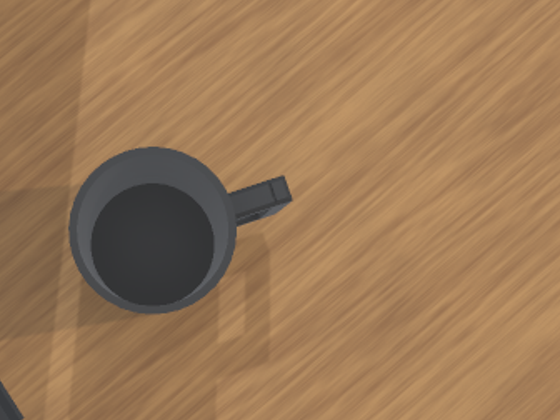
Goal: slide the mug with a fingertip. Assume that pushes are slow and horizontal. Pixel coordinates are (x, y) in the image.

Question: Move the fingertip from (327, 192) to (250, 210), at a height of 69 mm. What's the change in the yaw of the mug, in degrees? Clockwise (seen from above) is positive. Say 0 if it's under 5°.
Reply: 0
